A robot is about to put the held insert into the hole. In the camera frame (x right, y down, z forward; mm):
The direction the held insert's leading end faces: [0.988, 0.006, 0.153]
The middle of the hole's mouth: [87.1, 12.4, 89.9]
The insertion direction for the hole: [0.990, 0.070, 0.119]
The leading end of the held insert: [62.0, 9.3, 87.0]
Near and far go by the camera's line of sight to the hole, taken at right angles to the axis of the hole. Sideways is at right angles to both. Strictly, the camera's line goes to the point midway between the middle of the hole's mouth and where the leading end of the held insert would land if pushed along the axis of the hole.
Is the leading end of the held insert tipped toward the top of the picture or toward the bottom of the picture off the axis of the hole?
up

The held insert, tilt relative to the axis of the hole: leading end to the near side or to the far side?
far side

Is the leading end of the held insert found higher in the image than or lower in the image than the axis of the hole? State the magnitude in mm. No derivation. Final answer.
1.4 mm higher
